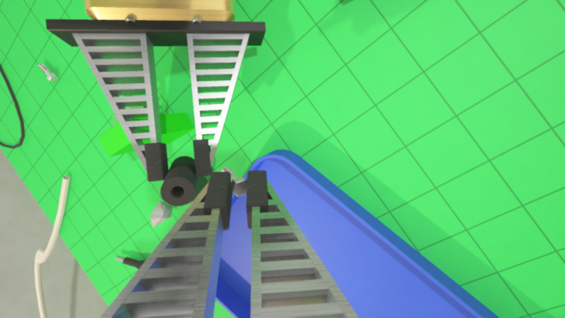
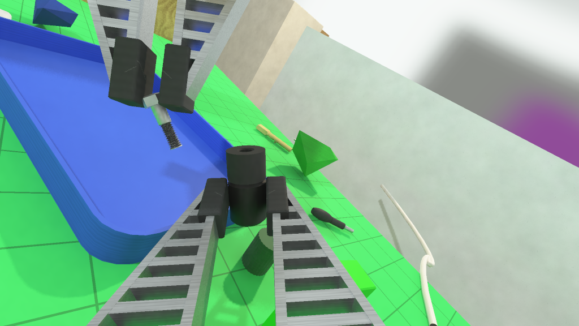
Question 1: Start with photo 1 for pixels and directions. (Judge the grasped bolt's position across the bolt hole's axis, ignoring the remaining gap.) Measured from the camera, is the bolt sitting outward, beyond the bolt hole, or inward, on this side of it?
Inward
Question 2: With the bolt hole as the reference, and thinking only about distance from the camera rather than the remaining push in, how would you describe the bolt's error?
Closer to the camera than the target
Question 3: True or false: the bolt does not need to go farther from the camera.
False
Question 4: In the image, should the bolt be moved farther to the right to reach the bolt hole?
No
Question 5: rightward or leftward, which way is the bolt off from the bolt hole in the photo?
rightward
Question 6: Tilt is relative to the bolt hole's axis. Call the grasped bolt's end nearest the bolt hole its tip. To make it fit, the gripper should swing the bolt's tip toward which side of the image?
Right
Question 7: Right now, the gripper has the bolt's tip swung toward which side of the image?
Left
